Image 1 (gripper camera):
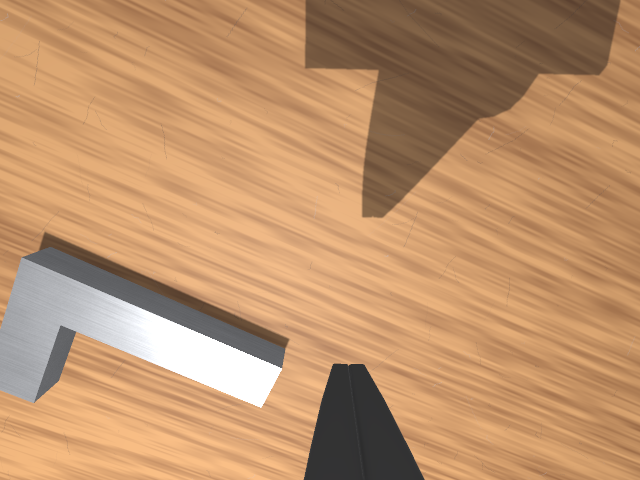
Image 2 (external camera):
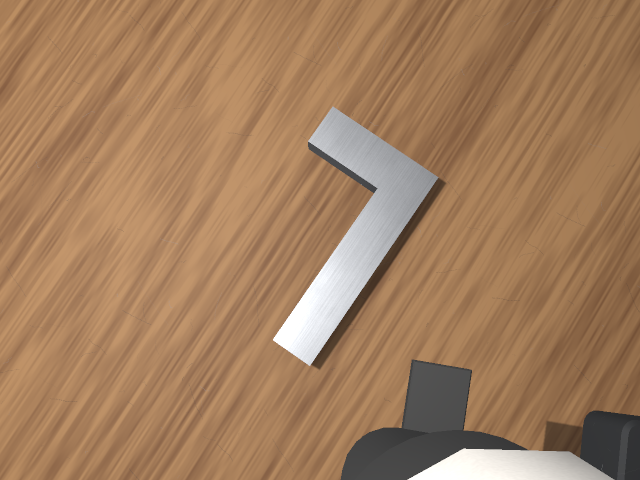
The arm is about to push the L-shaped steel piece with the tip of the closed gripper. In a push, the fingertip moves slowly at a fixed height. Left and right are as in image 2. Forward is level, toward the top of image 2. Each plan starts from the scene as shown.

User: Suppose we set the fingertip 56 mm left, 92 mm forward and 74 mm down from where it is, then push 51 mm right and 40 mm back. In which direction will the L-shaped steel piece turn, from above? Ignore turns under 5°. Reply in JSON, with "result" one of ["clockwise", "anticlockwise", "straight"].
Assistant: {"result": "anticlockwise"}

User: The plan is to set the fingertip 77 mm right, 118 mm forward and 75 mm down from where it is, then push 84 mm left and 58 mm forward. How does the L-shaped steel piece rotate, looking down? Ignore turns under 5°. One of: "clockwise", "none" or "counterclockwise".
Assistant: counterclockwise

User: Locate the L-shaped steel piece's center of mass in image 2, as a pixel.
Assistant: [355, 229]

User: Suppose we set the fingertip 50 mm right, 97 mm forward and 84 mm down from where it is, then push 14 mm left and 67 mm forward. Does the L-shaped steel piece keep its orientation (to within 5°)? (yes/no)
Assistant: no

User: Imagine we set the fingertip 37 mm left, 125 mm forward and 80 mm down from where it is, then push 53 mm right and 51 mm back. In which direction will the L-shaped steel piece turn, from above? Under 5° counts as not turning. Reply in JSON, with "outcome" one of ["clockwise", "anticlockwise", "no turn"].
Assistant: {"outcome": "anticlockwise"}

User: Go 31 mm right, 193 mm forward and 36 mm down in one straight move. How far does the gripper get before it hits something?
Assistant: All the way

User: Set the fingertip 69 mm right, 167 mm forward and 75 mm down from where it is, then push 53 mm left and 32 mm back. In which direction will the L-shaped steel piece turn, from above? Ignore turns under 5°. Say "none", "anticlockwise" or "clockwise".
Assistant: none

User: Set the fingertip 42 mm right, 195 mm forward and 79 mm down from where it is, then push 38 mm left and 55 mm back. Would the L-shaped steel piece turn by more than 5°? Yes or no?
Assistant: No

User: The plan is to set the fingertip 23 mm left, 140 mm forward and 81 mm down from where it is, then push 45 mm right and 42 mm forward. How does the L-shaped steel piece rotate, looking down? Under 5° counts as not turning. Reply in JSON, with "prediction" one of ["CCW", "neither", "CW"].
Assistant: {"prediction": "CW"}

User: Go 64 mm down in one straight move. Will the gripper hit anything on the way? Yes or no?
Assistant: No
